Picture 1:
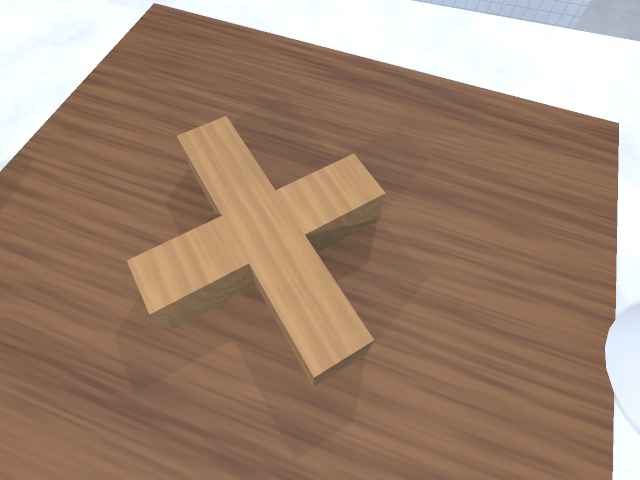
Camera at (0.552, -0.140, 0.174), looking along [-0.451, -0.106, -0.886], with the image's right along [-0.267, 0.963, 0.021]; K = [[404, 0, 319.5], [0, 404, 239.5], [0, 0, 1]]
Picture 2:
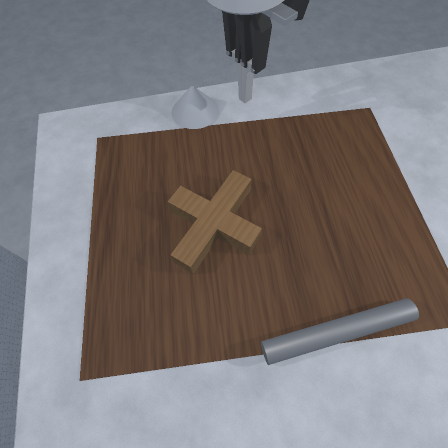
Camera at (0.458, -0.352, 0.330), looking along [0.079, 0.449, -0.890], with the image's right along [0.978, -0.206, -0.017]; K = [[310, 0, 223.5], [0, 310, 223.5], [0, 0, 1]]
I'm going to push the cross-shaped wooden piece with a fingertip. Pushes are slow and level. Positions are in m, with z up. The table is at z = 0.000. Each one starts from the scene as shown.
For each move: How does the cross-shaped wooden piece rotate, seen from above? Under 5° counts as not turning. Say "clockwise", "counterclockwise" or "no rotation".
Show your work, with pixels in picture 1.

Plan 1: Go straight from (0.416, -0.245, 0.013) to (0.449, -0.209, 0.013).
Center of mass: (265, 238)
Path: (192, 114) to (234, 177)
Looking along the push, its line passes 0.003 m left of the center of mass.
That leaves almost no lever to turn it.
Answer: no rotation

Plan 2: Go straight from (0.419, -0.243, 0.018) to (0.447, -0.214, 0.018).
Center of mass: (265, 238)
Path: (191, 111) to (224, 166)
The line of the push goes through the center of mass.
That leaves almost no lever to turn it.
Answer: no rotation

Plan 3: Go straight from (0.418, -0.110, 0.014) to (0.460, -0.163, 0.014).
Center of mass: (265, 238)
Path: (446, 174) to (319, 217)
The line of the push goes through the center of mass.
That leaves almost no lever to turn it.
Answer: no rotation
